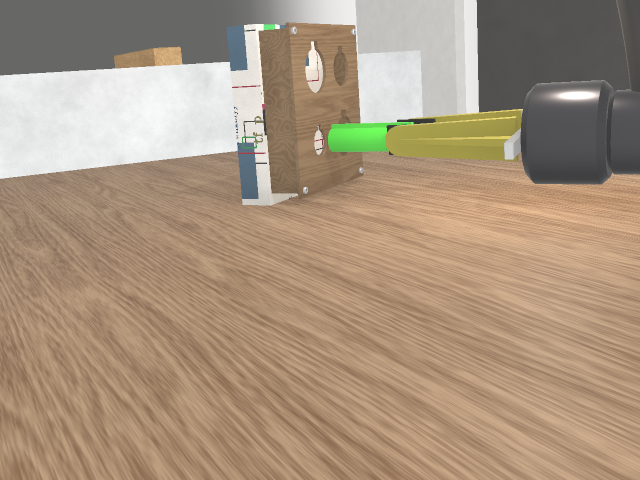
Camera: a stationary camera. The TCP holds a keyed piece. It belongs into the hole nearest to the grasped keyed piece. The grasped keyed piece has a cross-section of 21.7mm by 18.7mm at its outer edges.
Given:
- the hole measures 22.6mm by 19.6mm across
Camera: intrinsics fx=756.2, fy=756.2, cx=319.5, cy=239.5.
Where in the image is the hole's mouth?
(320, 142)
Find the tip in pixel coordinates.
(333, 140)
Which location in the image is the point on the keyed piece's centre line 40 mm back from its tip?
(380, 139)
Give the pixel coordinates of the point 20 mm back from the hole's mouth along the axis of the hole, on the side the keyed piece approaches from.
(343, 141)
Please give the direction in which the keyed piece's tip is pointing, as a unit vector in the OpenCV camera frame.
[-0.89, -0.04, 0.46]
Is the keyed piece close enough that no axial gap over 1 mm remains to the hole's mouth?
No
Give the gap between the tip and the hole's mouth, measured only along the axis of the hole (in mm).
4.3 mm
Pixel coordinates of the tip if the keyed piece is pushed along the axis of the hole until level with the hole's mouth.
(328, 140)
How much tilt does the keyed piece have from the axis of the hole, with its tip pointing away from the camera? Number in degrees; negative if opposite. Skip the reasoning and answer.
0.0
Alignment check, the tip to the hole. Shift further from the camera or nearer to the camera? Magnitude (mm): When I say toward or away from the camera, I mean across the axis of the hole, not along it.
Nearer, 13.4 mm
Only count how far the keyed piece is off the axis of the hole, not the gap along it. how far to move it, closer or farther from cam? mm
closer, 13.4 mm
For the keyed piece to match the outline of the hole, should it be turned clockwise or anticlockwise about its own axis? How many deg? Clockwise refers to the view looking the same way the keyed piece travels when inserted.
Anticlockwise, 1.6°
